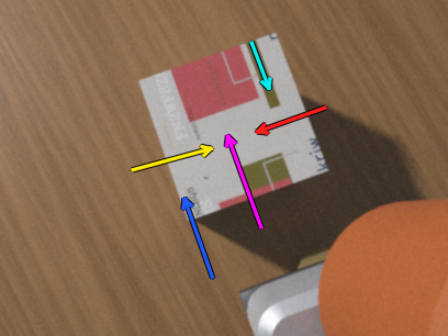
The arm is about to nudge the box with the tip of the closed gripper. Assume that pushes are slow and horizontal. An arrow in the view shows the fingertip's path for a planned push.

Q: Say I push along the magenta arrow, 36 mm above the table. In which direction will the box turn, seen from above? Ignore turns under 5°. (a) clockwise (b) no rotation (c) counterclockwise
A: b
